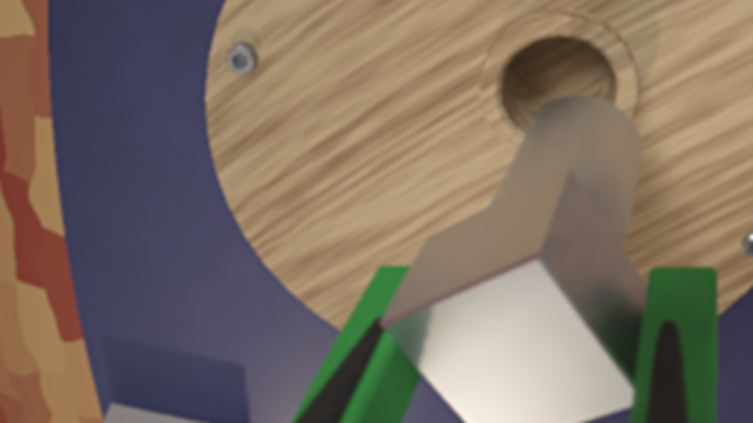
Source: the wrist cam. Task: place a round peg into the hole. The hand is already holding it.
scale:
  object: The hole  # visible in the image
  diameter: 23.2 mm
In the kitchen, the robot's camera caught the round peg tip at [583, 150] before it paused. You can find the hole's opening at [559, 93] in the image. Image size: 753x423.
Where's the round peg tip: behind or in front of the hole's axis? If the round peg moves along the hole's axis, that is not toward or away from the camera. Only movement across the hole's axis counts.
behind
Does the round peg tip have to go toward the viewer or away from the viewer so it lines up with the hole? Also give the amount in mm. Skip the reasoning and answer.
6 mm toward
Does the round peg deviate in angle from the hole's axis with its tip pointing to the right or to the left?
right
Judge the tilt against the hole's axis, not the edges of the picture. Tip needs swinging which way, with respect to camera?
Toward the camera.
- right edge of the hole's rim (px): [618, 91]
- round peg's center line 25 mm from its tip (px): [559, 219]
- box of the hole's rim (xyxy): [500, 38, 617, 144]
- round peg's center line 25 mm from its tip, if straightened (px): [588, 228]
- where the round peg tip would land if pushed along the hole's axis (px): [582, 120]
